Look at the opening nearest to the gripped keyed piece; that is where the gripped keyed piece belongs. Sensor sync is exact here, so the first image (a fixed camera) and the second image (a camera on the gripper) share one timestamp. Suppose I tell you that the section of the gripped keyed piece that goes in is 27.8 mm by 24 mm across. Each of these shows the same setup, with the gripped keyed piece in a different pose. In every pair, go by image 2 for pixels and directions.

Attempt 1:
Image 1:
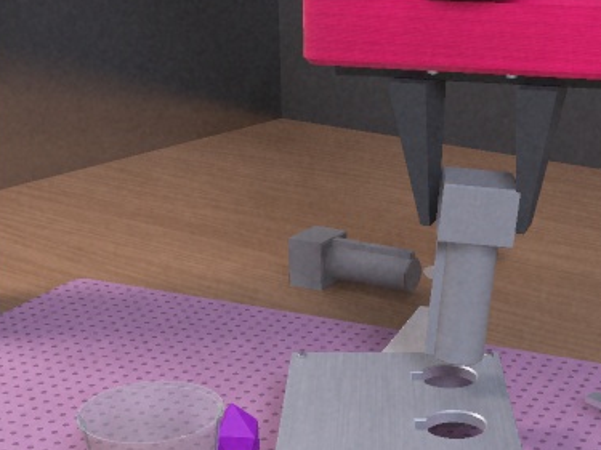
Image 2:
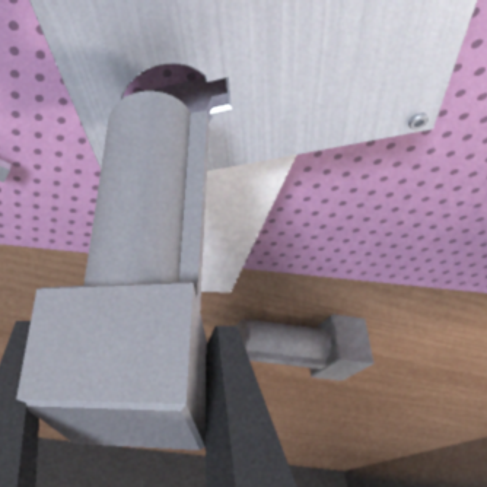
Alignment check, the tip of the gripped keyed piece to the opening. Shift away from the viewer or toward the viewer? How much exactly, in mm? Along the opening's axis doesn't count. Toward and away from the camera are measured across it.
5.8 mm away

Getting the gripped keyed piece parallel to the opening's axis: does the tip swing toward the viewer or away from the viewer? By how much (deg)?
1 degree away

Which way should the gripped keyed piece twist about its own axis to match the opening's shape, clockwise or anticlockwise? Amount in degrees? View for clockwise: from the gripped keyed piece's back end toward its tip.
1 degree anticlockwise

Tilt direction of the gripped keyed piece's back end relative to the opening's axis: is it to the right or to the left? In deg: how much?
5 degrees left
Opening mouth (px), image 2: (167, 107)

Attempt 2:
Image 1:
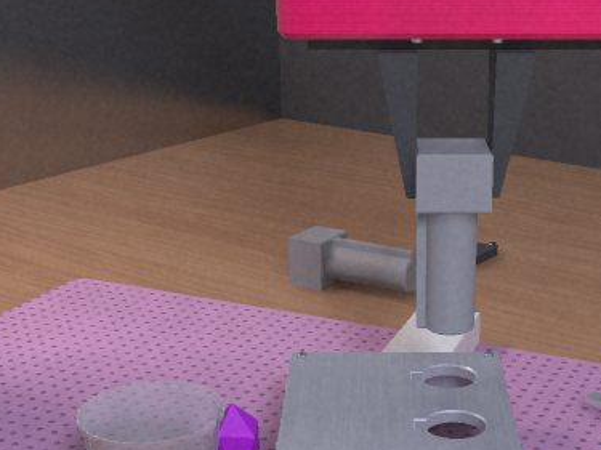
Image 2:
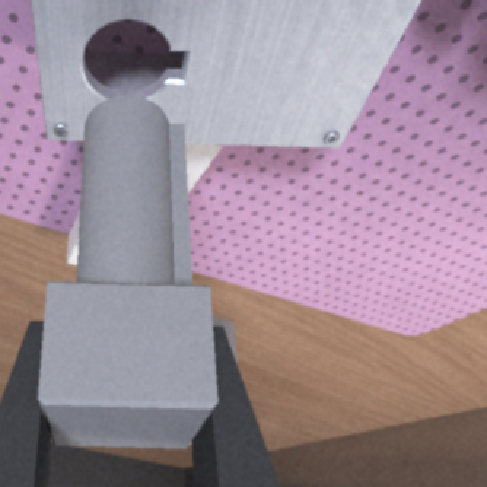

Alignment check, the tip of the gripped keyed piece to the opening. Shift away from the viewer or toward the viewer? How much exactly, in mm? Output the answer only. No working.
0.0 mm

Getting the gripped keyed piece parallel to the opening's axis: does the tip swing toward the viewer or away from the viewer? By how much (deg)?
0 degrees

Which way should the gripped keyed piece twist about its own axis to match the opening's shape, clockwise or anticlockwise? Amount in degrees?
0 degrees

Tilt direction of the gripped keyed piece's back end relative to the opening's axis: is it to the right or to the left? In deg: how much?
0 degrees
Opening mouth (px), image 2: (127, 66)

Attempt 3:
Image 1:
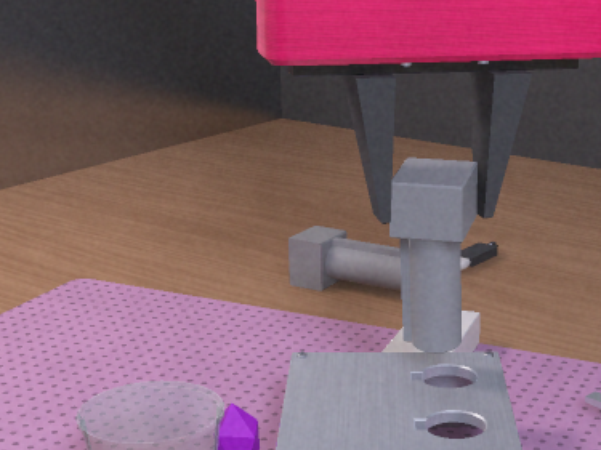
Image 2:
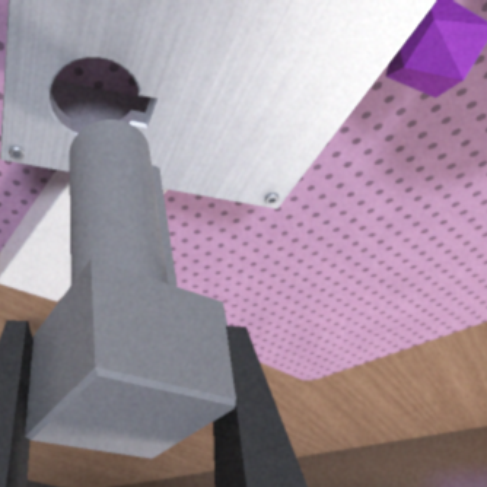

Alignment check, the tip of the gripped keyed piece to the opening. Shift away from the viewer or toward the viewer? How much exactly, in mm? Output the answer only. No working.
5.2 mm toward

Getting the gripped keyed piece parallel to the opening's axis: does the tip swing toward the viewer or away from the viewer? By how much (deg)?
6 degrees toward

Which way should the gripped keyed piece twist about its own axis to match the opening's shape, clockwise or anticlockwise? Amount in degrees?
16 degrees anticlockwise

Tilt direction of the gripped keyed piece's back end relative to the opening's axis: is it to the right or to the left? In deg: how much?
3 degrees right
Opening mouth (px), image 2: (94, 101)

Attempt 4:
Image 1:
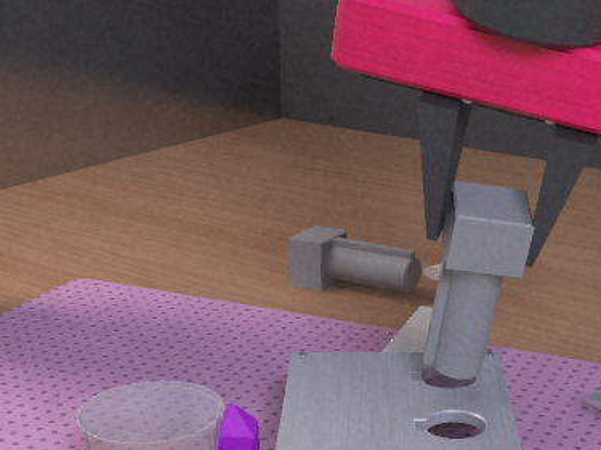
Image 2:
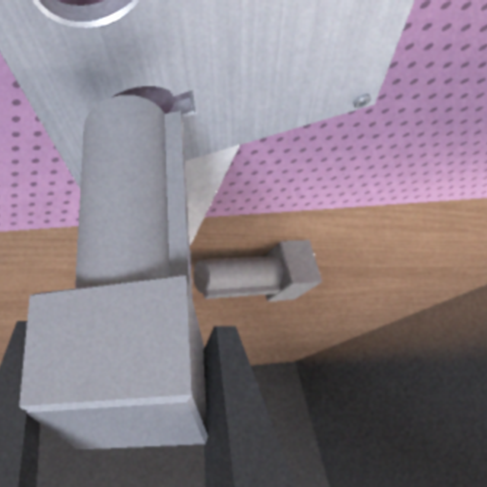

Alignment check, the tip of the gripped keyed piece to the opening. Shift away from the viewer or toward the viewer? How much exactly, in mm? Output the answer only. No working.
12.7 mm away

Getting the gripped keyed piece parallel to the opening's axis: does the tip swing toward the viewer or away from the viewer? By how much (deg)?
12 degrees toward

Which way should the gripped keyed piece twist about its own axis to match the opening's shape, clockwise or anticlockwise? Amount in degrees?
1 degree clockwise

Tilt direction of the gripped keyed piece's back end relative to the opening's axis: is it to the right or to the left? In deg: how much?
9 degrees left
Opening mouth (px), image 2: (136, 120)

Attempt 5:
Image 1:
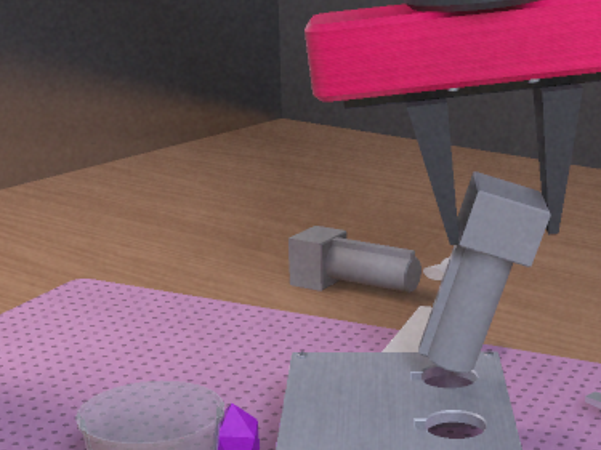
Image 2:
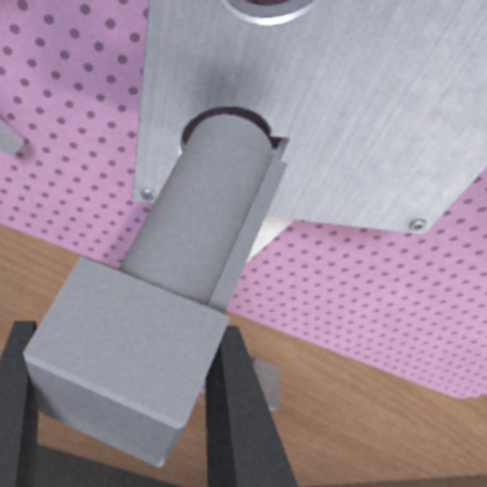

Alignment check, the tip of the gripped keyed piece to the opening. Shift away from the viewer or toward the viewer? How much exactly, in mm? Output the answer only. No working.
9.4 mm away

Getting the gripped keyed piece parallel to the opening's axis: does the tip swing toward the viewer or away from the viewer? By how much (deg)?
4 degrees toward

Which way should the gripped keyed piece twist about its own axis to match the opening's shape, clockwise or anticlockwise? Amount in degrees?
1 degree anticlockwise

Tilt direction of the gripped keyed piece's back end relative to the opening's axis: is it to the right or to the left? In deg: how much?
17 degrees left
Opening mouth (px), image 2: (224, 145)
